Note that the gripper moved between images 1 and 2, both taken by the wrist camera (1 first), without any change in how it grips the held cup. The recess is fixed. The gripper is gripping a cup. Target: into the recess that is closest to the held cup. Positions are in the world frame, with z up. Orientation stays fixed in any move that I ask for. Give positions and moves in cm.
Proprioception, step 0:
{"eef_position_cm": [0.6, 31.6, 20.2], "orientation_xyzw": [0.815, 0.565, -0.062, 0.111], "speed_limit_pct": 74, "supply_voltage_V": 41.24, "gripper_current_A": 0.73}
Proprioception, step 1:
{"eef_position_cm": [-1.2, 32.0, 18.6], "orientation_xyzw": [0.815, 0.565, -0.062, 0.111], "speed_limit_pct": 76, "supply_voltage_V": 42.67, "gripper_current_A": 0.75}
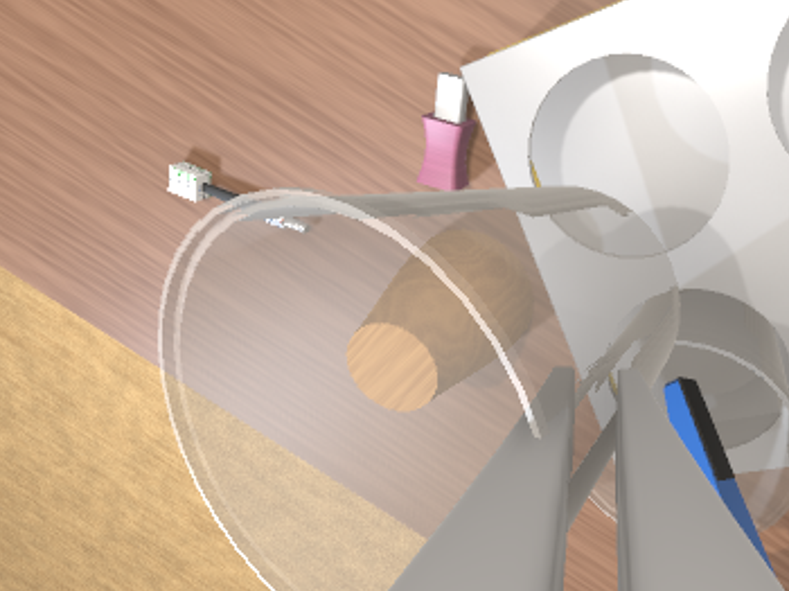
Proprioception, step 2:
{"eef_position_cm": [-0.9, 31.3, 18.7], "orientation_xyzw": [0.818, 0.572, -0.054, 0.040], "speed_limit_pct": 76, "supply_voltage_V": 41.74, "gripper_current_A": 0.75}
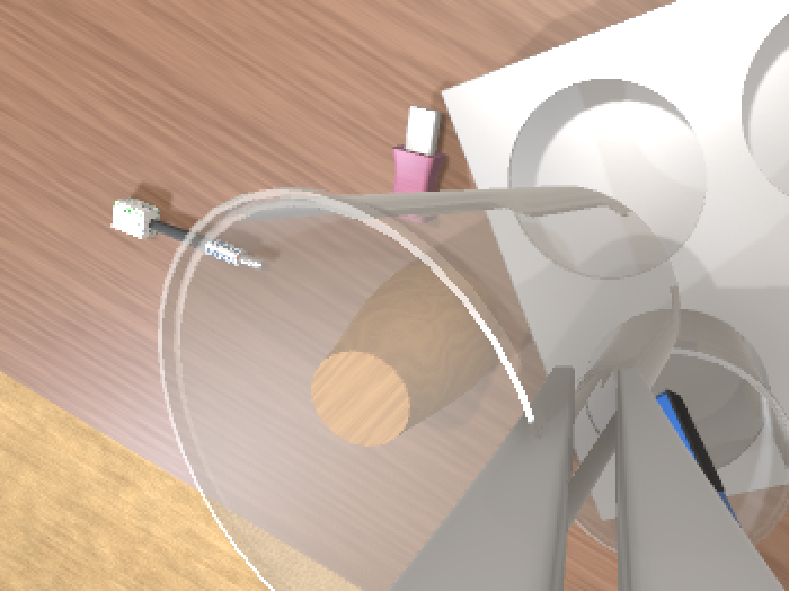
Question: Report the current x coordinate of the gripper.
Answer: -0.9 cm

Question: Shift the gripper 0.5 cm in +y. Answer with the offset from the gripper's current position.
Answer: [0.0, 0.5, 0.0]
